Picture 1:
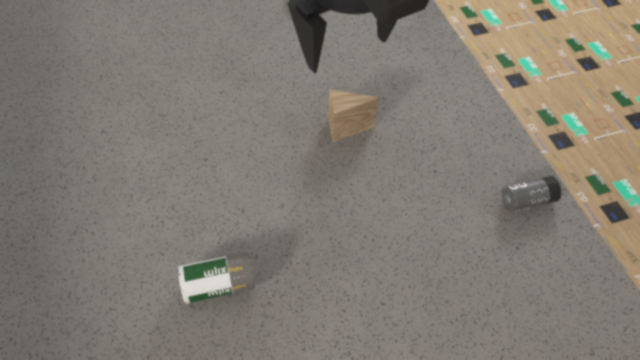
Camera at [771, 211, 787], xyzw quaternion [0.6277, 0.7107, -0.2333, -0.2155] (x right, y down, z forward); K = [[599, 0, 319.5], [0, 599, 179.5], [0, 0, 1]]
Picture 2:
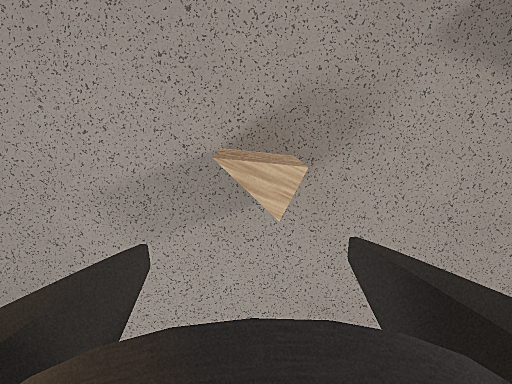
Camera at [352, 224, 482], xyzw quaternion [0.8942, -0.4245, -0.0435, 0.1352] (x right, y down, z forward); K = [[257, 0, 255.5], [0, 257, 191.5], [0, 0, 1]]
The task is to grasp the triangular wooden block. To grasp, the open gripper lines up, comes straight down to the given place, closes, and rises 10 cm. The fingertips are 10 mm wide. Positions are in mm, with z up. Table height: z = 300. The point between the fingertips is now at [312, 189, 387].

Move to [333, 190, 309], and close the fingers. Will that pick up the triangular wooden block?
Yes.
